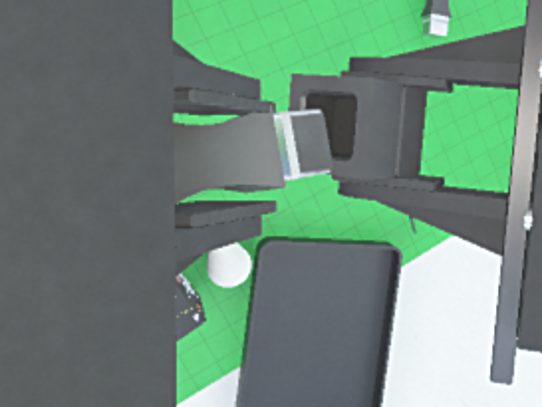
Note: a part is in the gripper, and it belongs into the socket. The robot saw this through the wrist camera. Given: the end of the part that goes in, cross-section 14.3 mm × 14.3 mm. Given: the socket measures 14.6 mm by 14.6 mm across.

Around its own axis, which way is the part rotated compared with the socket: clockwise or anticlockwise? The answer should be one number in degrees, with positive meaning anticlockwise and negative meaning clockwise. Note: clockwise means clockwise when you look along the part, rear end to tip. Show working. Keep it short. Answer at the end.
Across its tip, its midline runs from (305, 114) to (316, 173)
Matched to the socket, that would run from (310, 114) to (312, 172)
So it's rolled about 14° anticlockwise
Answer: 14

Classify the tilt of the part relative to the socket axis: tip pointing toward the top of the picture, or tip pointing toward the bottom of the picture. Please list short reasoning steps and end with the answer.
Tip at (311, 143)
30 mm back along its center line: (180, 161)
If it were straight, that would be at (210, 141)
The difference has a component of 23.1 px toward the bottom of the picture
At about 5.33 px/mm, that's 23.1 / 5.33 = 4.3 mm
Its rear end leans asin(4.3 / 30) = 8° that way, so its tip points toward the top of the picture
Answer: up

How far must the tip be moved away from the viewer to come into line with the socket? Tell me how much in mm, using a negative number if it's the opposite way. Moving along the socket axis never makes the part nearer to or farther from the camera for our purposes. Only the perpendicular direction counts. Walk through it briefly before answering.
Tip at (311, 143), socket at (326, 124)
Gap along the axis ≈ 5.4 mm
Pushed straight in, it lands at (324, 144)
Its miss has a component of 0.8 px away from the viewer
Scale that way ≈ 3.49 px/mm
Offset = 0.8 / 3.49 = 0.2 mm
Answer: -0.2

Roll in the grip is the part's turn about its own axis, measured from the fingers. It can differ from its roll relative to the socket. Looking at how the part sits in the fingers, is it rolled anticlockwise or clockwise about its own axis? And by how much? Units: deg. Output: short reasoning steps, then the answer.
Across its tip, its midline runs from (305, 114) to (316, 173)
Square in the fingers, that would run from (307, 114) to (314, 173)
So it's rolled about 6° anticlockwise
Answer: 6° anticlockwise

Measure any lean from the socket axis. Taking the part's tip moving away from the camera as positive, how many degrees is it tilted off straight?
-19°

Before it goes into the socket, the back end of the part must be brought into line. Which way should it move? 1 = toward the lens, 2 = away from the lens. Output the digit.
1
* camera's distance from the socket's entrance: 14.0 cm
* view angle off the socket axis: 35°
